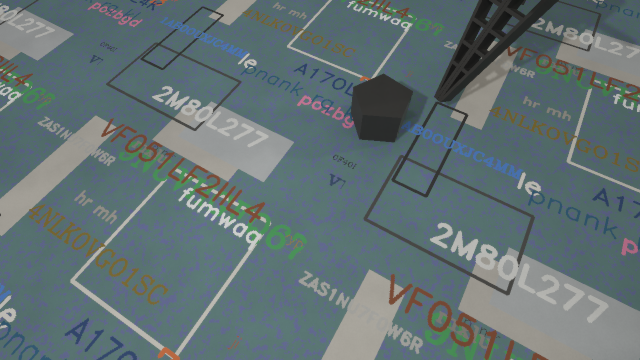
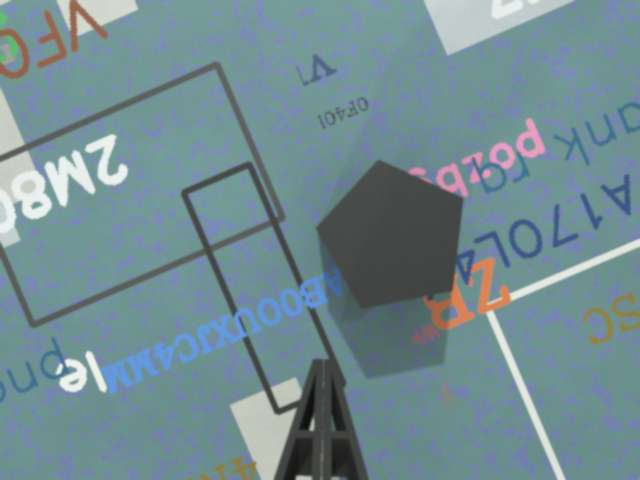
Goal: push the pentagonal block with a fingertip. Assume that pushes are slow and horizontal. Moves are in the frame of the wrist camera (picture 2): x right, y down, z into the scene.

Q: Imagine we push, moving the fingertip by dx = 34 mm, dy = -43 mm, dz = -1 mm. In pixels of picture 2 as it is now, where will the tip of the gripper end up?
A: (426, 248)

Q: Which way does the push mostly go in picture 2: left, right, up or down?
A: up

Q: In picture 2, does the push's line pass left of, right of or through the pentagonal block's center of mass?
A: Right of it

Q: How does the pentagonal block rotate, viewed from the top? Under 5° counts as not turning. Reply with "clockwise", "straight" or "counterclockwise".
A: counterclockwise

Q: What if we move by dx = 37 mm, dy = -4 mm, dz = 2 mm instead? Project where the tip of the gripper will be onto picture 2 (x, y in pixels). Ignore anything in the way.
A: (434, 364)

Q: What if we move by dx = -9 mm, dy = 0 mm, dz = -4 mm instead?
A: (296, 380)

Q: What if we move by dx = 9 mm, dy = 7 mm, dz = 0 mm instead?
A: (351, 396)
